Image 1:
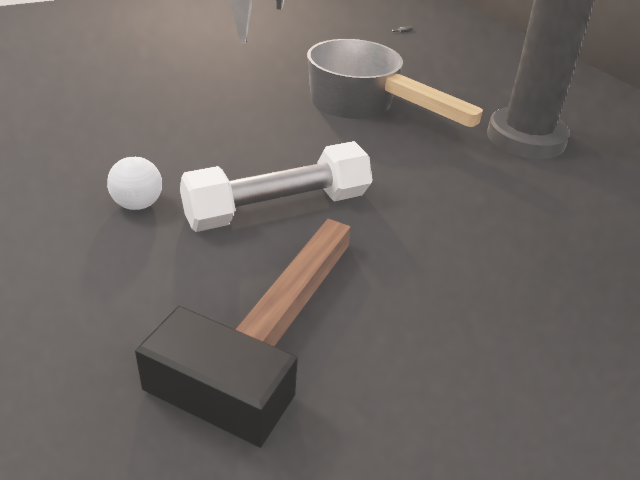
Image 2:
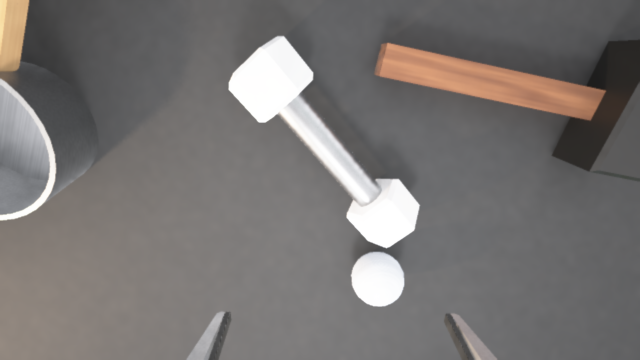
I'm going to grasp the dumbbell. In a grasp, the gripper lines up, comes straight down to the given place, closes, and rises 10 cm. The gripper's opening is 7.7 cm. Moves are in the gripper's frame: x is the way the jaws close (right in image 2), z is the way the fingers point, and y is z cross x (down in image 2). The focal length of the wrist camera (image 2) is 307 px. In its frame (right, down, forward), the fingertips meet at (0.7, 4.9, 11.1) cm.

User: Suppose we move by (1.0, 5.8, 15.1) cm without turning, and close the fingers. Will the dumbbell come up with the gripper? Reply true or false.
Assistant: false

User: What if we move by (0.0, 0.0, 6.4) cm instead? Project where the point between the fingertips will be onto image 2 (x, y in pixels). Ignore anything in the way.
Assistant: (330, 225)

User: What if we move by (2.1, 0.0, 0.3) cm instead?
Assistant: (394, 309)

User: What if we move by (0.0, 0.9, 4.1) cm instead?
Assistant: (332, 264)

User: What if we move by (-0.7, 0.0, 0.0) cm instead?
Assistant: (320, 315)
